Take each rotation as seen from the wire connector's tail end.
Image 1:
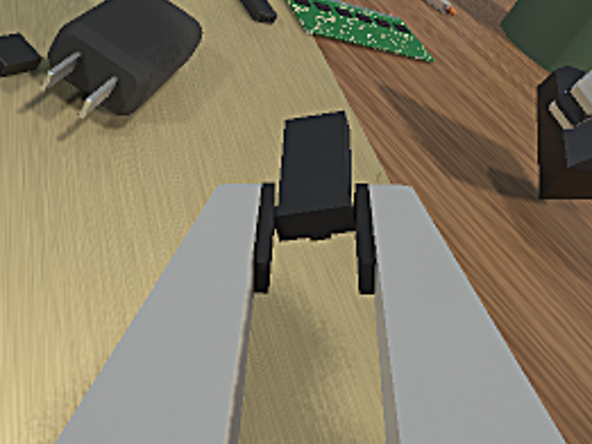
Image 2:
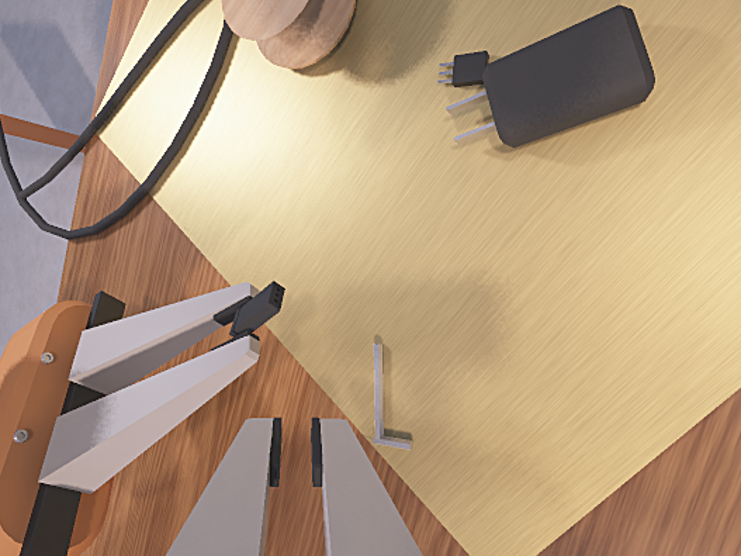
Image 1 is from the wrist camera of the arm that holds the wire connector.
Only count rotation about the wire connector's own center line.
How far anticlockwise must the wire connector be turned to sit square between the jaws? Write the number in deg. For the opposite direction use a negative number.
-13
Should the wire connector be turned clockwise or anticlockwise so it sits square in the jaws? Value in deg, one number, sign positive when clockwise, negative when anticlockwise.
+13
